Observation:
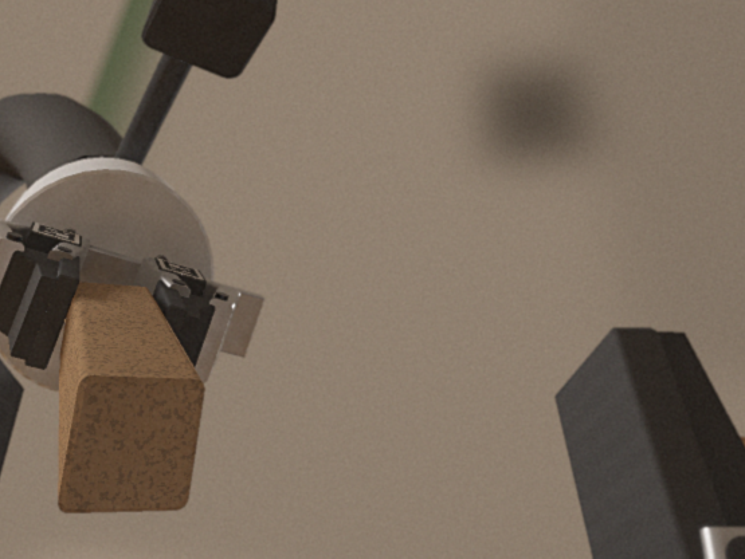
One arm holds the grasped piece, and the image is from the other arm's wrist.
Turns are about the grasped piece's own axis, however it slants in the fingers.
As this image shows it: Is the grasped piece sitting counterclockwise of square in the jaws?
yes
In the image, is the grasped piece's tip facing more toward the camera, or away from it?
toward
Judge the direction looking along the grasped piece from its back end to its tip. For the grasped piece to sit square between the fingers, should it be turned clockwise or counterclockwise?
counterclockwise
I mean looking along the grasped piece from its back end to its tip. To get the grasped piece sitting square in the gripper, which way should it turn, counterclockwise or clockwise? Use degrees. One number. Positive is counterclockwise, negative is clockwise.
11
